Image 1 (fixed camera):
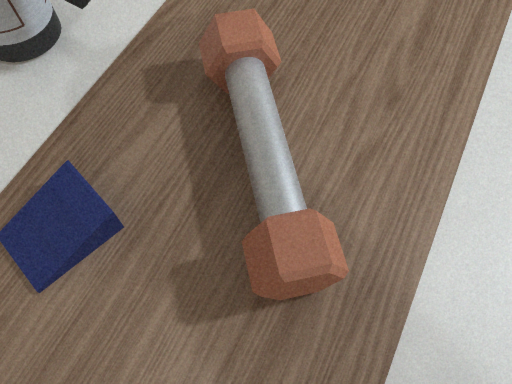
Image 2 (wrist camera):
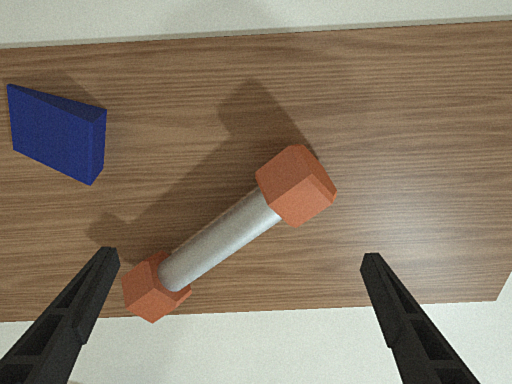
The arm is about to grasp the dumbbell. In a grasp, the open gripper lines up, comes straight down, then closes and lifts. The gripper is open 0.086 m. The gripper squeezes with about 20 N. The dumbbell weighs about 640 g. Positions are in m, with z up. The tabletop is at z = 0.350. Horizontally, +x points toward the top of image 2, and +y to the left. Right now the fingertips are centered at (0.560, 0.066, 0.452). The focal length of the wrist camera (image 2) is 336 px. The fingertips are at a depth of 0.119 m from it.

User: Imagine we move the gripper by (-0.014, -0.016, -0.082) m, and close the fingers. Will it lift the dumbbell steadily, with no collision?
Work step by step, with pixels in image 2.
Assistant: Open fingertips: (199, 171) and (346, 176)
Their height above the table: 0.020 m
Way in: clear.
The fingers overlap it by 0.020 m from their tips.
They meet a corner or a slope.
That's too steep for friction to hold.
Answer: No
